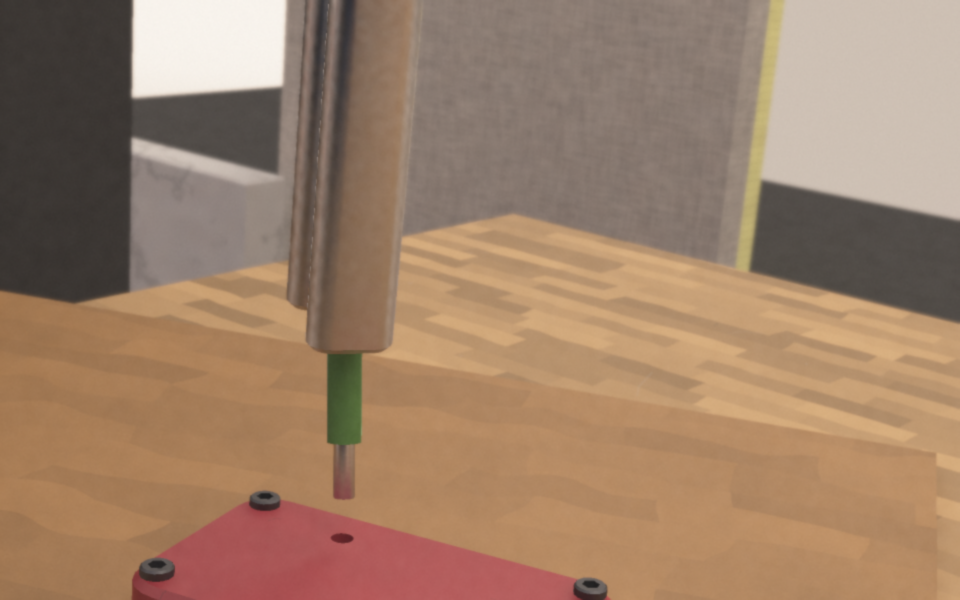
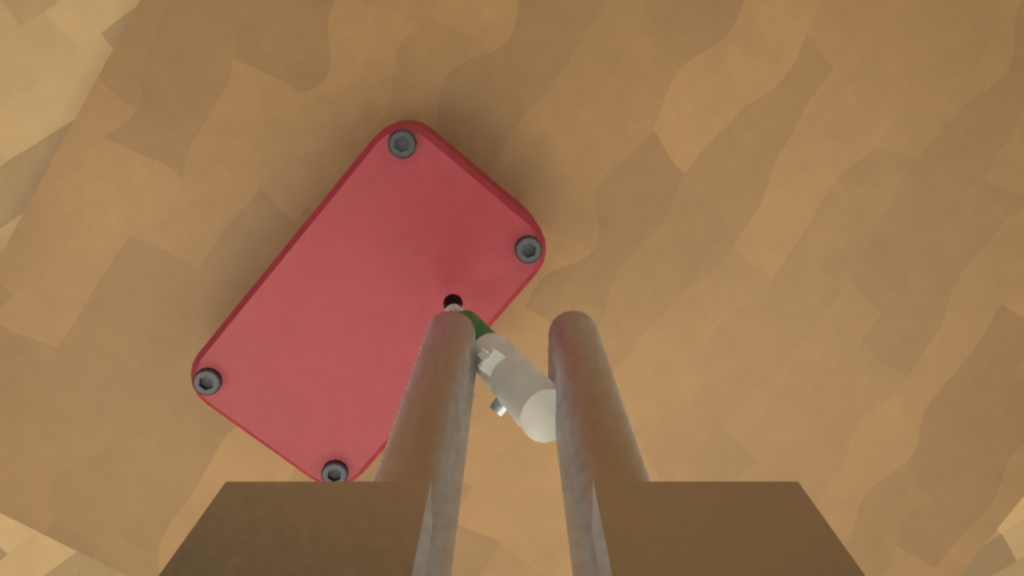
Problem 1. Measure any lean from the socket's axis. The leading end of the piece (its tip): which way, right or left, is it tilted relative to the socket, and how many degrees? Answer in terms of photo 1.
Right, 3°

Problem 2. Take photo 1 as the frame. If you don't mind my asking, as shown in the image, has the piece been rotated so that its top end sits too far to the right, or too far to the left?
Its top end sits 3° too far to the left.

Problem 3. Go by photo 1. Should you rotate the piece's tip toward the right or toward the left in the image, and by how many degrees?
Toward the left, 3°

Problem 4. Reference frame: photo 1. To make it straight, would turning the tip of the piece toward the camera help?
No
